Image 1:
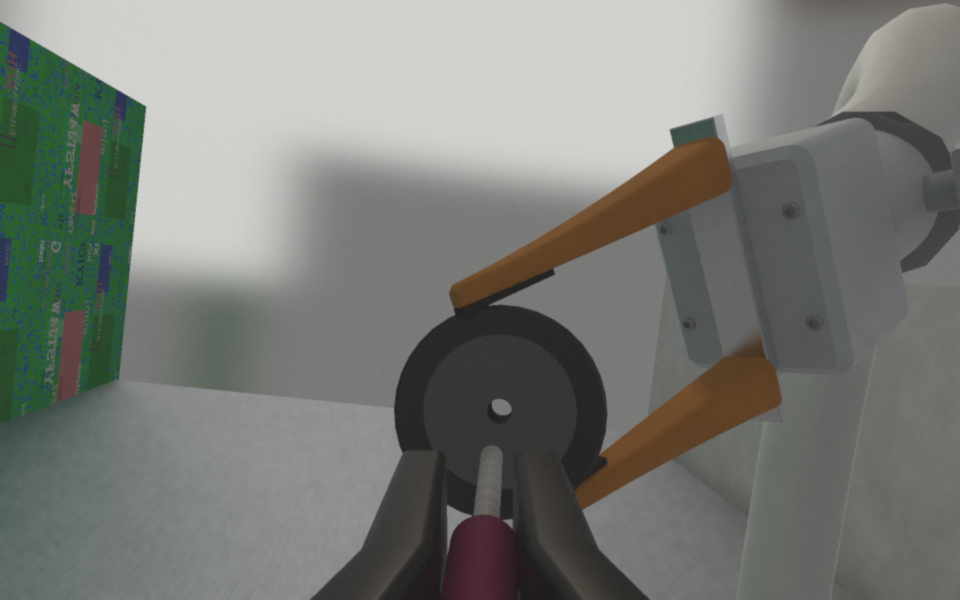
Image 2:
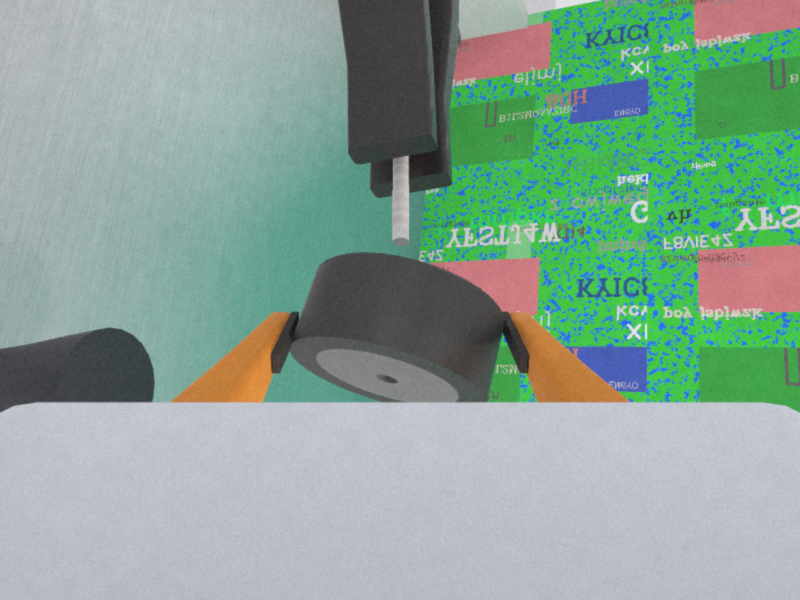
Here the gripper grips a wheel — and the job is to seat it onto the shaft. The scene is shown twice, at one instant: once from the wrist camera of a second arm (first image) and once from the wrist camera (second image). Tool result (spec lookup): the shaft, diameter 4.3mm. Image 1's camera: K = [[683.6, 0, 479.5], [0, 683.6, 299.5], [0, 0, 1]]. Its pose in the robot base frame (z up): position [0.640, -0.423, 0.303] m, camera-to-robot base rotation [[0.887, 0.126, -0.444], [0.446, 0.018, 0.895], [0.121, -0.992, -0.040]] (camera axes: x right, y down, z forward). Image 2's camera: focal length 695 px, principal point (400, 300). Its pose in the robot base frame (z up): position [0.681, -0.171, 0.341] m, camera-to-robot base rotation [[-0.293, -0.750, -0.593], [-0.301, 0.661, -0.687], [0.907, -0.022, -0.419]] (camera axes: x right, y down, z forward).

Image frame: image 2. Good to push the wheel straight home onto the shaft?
No. Tilt the wheel's rear end 15° right and 3° closer to the camera, pivoting on its leading end. Move the wheel 2.2 mm left and 1.7 mm farther from the camera. Then guide it straight on.
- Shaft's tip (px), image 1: (491, 455)
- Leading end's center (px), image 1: (499, 411)
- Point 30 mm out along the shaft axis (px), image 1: (496, 402)
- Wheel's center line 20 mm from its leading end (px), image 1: (502, 404)
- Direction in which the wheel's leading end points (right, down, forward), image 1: [-0.07, -0.08, -0.99]
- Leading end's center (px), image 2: (409, 299)
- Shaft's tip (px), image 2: (400, 241)
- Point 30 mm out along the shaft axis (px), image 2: (400, 351)
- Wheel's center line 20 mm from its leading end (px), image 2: (387, 376)
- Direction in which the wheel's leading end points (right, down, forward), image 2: [0.27, -0.89, 0.37]
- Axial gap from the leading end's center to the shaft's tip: 17.2 mm
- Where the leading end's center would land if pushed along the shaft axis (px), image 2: (409, 238)
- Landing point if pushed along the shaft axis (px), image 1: (497, 443)

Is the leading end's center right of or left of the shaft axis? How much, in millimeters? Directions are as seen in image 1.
Right, 0.9 mm

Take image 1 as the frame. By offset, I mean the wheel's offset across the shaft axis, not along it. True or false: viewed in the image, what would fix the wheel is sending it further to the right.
False

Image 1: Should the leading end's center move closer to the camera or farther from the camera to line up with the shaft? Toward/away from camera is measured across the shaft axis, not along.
Farther
